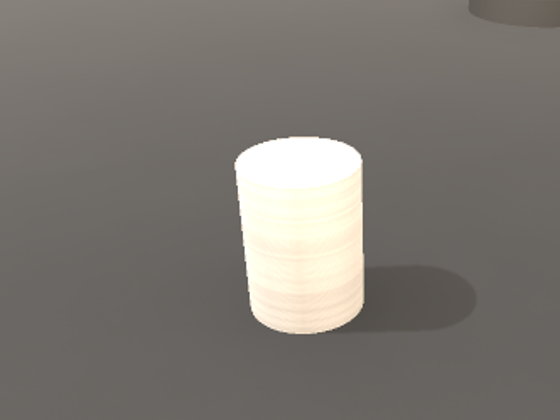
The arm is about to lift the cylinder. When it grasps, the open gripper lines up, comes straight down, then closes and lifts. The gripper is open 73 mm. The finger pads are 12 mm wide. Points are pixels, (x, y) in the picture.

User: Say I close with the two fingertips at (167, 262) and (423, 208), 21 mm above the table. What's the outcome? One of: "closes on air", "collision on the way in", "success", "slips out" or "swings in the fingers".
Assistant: success
